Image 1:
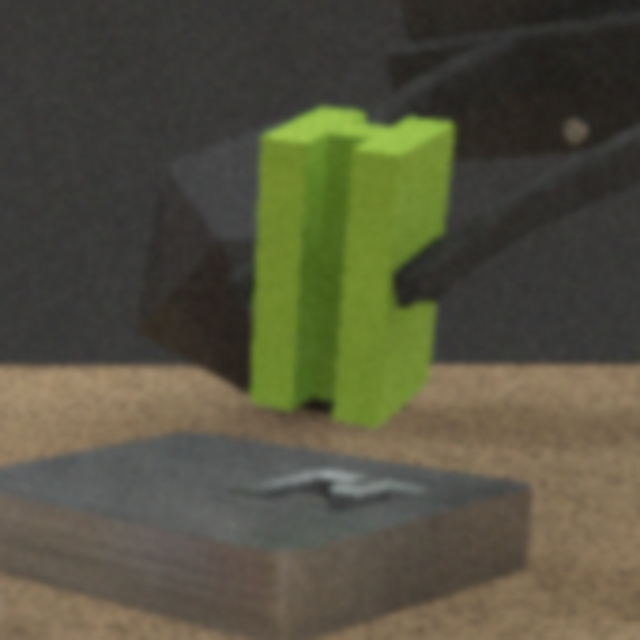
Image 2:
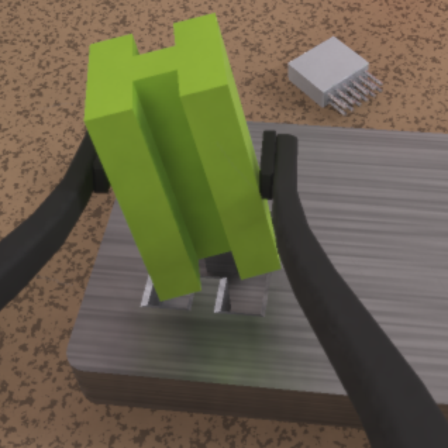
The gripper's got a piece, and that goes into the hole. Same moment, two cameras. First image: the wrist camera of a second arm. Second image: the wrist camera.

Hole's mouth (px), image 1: (329, 490)
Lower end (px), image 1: (340, 393)
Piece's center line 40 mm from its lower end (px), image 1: (359, 134)
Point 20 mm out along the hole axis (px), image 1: (331, 363)
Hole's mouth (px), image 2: (213, 257)
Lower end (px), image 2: (215, 240)
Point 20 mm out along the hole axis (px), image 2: (203, 196)
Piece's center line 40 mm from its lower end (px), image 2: (155, 66)
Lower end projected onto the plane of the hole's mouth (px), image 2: (222, 282)
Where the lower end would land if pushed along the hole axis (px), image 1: (338, 482)
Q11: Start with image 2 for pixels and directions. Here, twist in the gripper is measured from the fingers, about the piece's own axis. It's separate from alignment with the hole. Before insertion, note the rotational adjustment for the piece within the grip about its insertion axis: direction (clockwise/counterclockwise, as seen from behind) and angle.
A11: Clockwise, 10.9°
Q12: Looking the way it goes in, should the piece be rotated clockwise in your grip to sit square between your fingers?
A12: Yes
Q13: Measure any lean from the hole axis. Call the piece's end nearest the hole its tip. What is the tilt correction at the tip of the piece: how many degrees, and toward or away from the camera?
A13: 10.7° away from the camera
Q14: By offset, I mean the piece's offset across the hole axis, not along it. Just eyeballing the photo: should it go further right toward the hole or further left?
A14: It should go further left.
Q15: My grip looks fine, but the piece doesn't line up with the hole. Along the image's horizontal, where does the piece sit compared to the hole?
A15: To the right of it.
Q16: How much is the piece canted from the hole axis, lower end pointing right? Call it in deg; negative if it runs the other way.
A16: 7.3
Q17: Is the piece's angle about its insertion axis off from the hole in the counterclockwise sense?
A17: Yes.
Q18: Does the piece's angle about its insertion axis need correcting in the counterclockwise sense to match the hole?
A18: No.
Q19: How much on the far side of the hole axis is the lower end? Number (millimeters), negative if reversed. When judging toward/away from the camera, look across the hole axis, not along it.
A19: -6.2
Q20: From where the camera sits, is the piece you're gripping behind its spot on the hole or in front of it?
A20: In front
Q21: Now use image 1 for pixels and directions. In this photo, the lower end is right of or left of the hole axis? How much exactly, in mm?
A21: Right, 1.5 mm
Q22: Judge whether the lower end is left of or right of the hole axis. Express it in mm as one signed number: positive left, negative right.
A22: -1.5
